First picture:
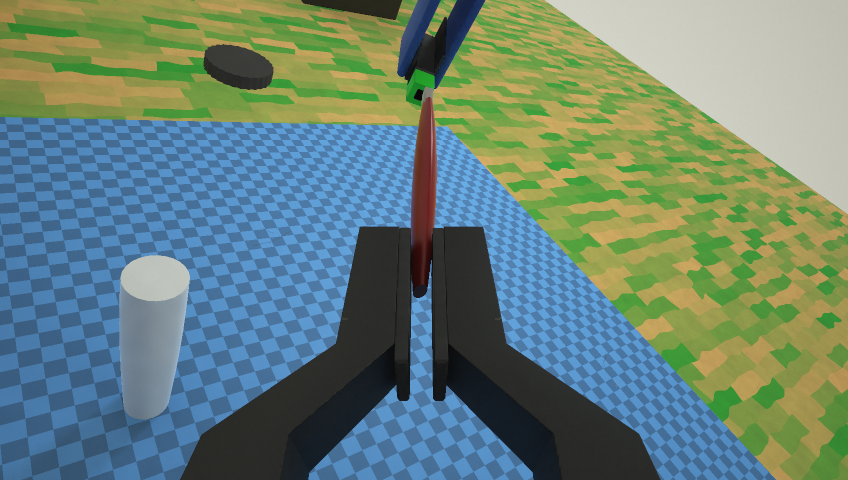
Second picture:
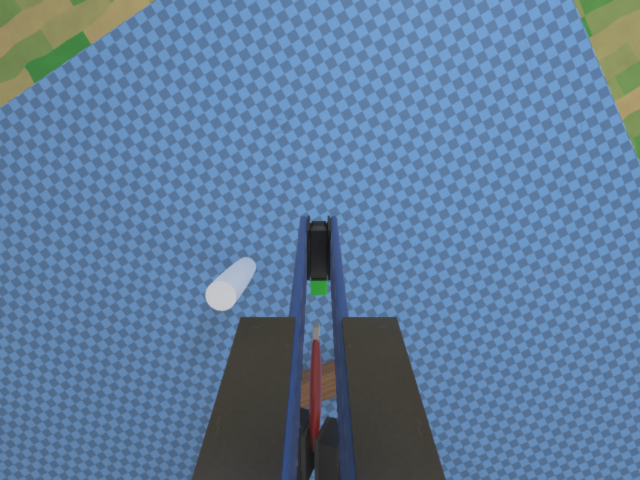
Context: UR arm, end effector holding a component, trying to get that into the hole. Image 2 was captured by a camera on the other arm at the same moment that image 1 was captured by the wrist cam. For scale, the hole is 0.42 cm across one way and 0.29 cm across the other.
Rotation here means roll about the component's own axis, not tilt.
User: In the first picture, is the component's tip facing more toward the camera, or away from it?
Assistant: away

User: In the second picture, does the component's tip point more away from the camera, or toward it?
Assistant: toward

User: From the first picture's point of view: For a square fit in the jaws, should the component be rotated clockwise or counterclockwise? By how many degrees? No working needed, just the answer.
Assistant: counterclockwise, 16°

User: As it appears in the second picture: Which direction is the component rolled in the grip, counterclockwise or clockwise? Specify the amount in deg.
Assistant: counterclockwise, 16°

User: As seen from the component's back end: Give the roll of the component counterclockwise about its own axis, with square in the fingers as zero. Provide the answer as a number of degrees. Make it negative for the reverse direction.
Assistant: -16
